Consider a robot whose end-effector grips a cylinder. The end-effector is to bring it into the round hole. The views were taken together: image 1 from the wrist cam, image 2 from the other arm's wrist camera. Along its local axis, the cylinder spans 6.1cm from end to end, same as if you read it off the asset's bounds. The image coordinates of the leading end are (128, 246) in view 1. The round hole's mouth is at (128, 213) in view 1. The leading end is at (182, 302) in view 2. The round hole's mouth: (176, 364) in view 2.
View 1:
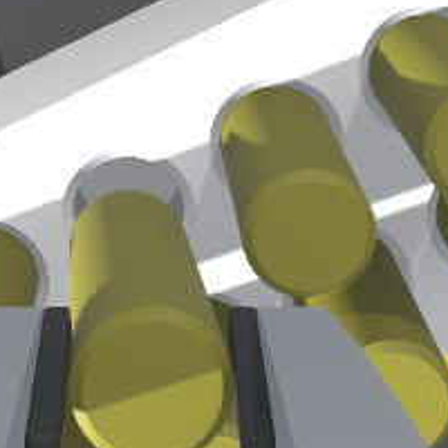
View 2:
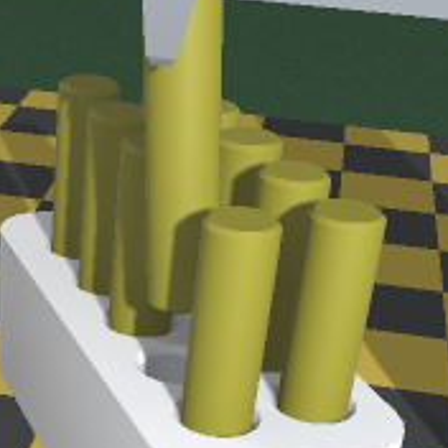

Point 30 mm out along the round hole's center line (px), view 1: (129, 289)
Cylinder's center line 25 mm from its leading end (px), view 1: (136, 294)
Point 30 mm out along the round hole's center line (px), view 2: (191, 229)
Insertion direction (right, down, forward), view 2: [-0.05, 0.83, 0.56]
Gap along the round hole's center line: 14.2 mm
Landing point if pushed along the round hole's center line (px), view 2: (175, 364)
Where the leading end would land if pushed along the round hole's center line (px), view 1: (127, 213)
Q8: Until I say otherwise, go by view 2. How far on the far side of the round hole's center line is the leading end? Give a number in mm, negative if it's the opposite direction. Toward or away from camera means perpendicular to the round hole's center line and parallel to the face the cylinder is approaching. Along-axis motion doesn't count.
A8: -0.1
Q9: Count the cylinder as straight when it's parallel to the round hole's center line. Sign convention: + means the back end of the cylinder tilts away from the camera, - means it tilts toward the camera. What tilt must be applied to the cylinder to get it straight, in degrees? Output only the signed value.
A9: -2
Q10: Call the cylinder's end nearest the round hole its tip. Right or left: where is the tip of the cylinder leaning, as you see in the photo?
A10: right
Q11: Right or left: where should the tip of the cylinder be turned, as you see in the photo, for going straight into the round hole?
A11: left
